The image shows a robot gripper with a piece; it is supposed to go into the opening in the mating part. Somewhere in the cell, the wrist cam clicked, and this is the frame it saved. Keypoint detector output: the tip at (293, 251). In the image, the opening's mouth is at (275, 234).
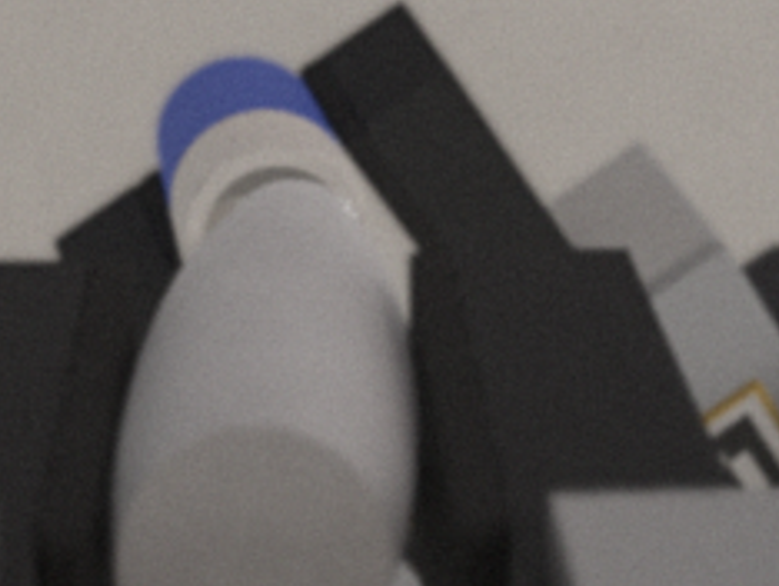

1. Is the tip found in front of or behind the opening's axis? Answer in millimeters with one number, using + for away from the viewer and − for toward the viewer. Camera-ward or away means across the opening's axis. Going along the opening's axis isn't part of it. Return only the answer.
-3.7

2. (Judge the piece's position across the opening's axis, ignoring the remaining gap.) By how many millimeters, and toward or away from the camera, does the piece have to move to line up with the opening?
3.7 mm away from the camera.

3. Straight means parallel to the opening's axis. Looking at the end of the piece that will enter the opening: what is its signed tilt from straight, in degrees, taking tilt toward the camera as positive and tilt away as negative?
-14°

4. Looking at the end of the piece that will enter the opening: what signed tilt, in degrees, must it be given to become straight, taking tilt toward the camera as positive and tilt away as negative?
14°

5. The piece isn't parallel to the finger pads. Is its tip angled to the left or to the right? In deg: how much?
2° right
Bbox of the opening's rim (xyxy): [203, 166, 345, 301]
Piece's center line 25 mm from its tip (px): (284, 325)
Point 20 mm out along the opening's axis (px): (314, 342)
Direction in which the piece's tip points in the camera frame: [-0.04, -0.01, 1.00]
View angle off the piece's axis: 10°
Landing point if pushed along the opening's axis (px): (269, 186)
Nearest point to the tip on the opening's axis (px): (300, 302)
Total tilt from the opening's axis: 15°
